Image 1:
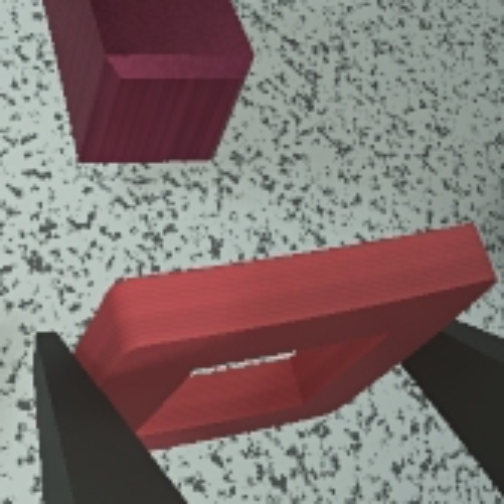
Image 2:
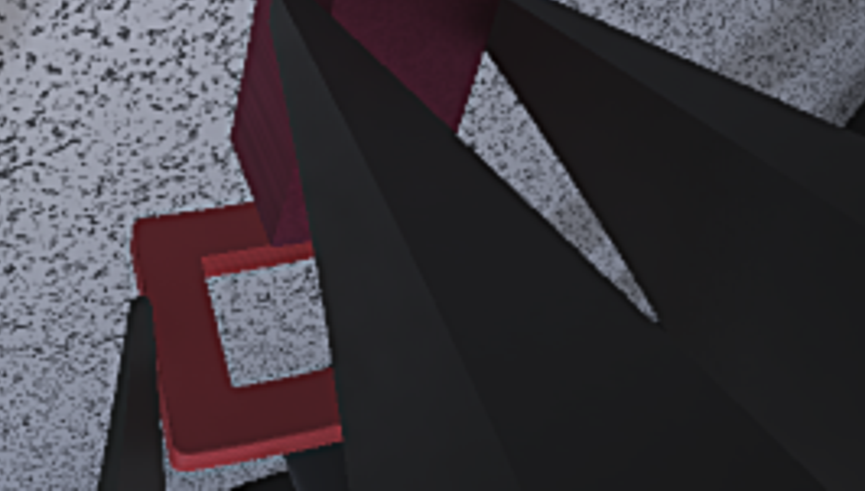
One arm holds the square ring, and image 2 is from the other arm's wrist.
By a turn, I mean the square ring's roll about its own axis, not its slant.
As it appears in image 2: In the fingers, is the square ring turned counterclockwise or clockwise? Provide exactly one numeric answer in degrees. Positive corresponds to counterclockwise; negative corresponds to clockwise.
-2

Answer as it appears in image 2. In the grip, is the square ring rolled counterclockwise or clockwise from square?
Clockwise
